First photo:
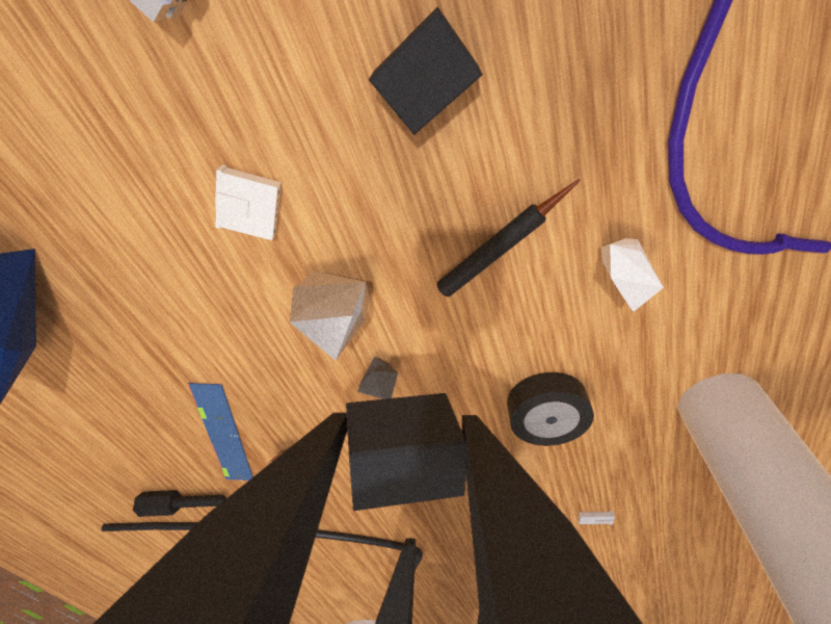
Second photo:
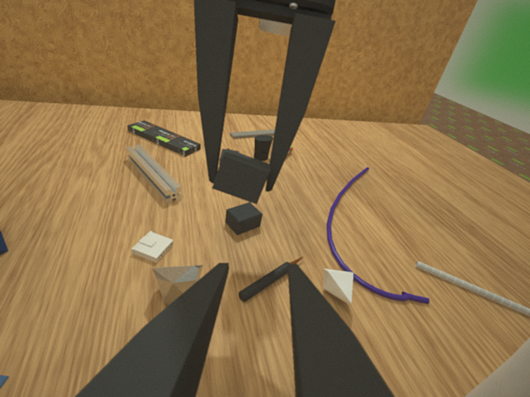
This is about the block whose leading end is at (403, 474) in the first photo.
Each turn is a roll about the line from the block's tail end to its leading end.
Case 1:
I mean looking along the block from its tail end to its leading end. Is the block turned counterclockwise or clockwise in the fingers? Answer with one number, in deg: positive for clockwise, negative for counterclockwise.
-12

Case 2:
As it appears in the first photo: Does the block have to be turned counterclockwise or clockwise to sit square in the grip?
Clockwise

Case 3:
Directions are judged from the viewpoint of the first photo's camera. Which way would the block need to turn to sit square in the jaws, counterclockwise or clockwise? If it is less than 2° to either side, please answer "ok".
Clockwise
